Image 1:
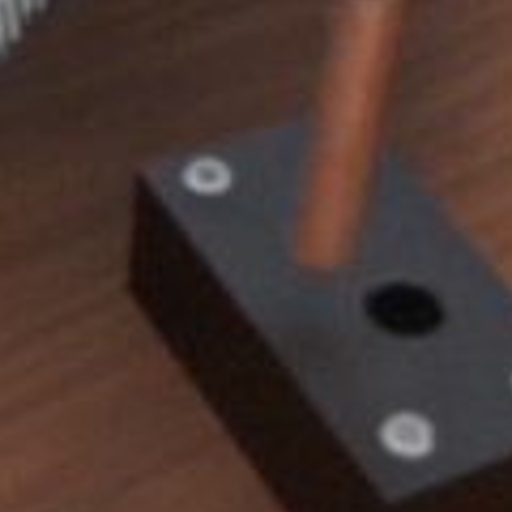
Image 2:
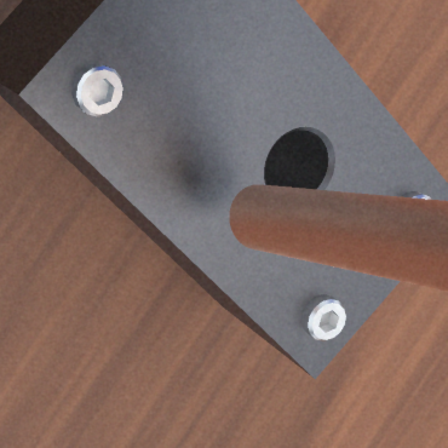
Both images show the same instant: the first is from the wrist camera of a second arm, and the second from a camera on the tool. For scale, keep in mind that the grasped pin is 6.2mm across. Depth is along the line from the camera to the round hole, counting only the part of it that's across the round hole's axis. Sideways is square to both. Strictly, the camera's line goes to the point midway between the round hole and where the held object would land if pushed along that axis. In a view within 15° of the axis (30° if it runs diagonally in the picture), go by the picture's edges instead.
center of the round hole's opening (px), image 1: (405, 306)
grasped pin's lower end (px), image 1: (316, 254)
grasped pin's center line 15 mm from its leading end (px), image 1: (344, 118)
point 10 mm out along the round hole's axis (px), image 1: (420, 234)
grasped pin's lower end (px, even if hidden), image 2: (255, 216)
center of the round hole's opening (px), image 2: (299, 167)
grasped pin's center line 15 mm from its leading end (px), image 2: (368, 233)
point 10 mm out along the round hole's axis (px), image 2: (369, 196)
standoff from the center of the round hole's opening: 6.1 mm
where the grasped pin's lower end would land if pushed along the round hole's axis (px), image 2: (220, 196)
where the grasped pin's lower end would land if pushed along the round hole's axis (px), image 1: (309, 297)
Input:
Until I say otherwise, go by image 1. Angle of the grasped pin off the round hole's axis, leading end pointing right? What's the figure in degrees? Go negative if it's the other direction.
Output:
-1
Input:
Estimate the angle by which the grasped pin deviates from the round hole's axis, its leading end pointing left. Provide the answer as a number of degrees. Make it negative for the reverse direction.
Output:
1
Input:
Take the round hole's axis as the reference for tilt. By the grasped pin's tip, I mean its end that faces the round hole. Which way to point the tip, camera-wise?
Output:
Away from the camera.
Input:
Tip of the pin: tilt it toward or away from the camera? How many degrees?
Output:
Away, 14°
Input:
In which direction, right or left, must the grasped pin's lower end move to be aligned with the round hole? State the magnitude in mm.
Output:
9.6 mm right
